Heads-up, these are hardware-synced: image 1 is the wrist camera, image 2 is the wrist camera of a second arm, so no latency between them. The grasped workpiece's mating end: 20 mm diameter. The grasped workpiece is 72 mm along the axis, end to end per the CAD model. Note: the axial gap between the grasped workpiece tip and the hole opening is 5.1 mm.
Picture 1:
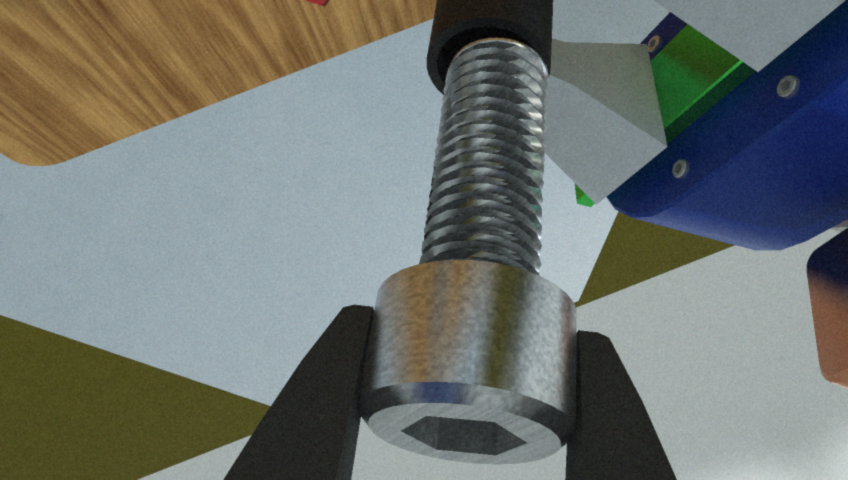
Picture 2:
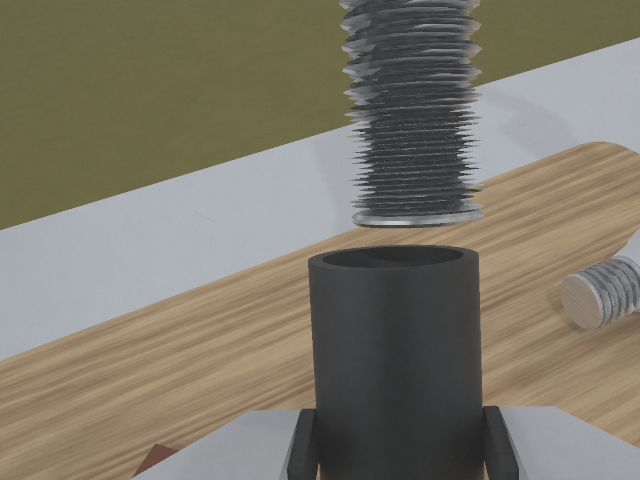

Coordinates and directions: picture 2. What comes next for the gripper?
Shift the grasped workpiece 3.8 mm left. Then push it straight in.
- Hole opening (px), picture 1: (487, 67)
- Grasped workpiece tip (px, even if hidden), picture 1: (497, 74)
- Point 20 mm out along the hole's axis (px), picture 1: (479, 142)
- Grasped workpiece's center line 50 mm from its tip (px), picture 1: (476, 301)
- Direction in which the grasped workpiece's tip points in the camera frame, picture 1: [0.12, -0.84, 0.53]
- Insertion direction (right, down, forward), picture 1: [0.12, -0.84, 0.53]
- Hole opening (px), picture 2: (392, 256)
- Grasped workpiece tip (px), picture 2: (416, 221)
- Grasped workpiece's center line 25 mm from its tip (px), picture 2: (410, 47)
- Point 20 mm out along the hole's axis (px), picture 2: (386, 120)
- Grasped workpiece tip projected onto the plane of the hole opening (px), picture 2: (418, 255)
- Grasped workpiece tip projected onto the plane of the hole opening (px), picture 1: (499, 56)
